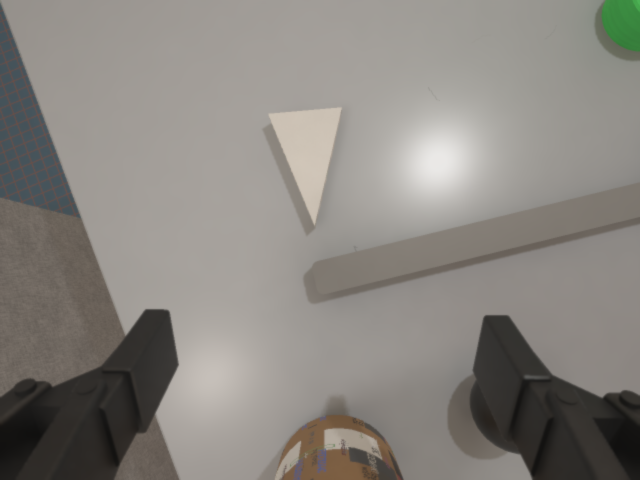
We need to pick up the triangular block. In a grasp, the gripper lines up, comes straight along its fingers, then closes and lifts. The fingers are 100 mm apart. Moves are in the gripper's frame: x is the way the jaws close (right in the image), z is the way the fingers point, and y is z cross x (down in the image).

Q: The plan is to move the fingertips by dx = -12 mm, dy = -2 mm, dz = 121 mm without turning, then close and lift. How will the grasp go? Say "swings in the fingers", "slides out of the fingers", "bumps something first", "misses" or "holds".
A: misses
